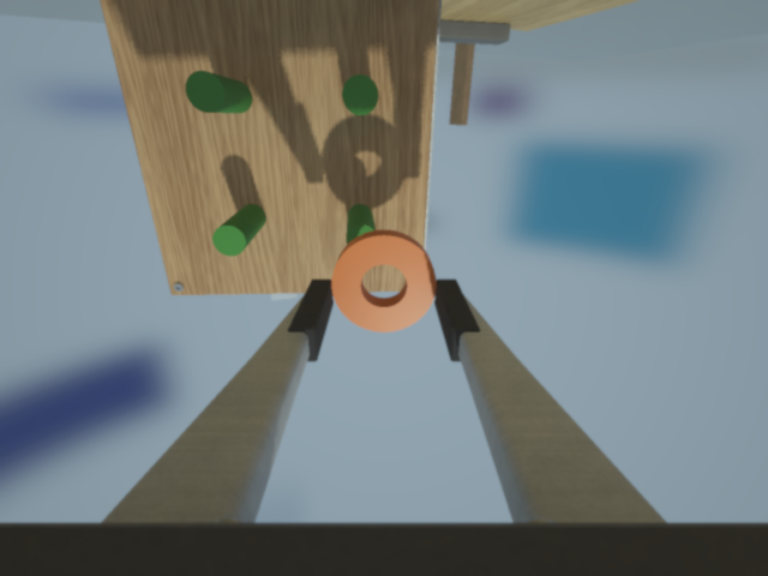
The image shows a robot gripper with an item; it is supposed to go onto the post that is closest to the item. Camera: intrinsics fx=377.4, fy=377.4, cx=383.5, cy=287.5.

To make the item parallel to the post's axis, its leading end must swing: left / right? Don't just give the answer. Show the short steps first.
Leading end at x=383, y=277
10 mm back along its center line: x=383, y=288
If it were straight, that would be at x=386, y=288
The difference has a component of 1.9 px left
At about 2.78 px/mm, that's 1.9 / 2.78 = 0.7 mm
Its tail end leans asin(0.7 / 10) = 4° that way, so its leading end points right
Answer: left
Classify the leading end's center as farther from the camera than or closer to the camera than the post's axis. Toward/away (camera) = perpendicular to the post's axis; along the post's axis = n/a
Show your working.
Leading end at x=383, y=277, post at x=361, y=240
Gap along the axis ≈ 17.2 mm
Pushed straight on, it lands at x=381, y=262
Its miss has a component of 24.2 px farther from the camera
Scale that way ≈ 2.27 px/mm
Offset = 24.2 / 2.27 = 10.7 mm
Answer: farther
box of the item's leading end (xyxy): [334, 229, 433, 321]
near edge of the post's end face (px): x=359, y=224
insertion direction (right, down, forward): [-0.07, -0.42, 0.91]
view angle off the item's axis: 21°
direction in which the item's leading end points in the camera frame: [0.00, -0.39, 0.92]
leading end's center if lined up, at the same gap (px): x=362, y=254
